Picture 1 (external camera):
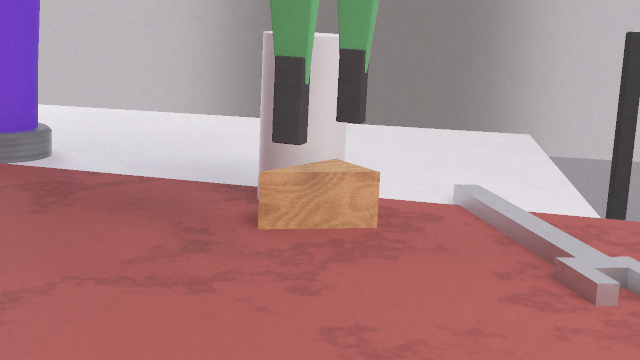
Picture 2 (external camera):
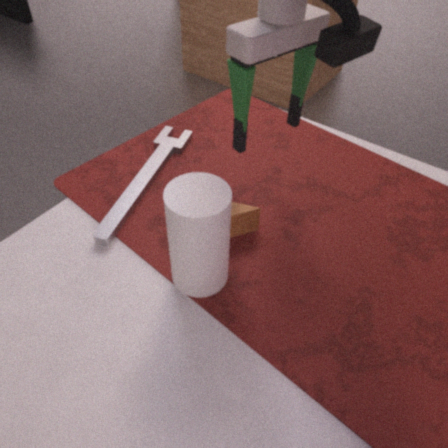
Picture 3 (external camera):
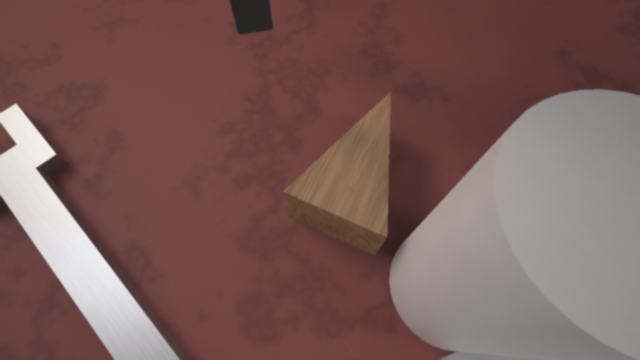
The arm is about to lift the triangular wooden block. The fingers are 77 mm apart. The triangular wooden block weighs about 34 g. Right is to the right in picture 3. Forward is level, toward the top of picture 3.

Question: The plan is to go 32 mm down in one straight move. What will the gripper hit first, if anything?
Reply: Nothing
